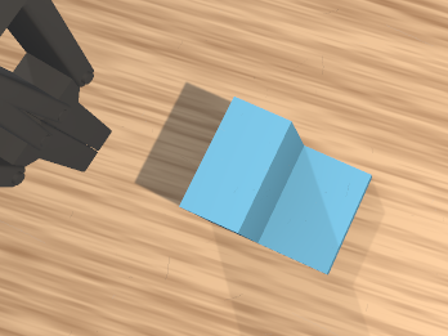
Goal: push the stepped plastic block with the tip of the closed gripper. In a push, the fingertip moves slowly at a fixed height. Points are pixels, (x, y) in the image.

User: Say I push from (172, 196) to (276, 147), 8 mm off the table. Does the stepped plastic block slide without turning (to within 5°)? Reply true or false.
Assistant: false
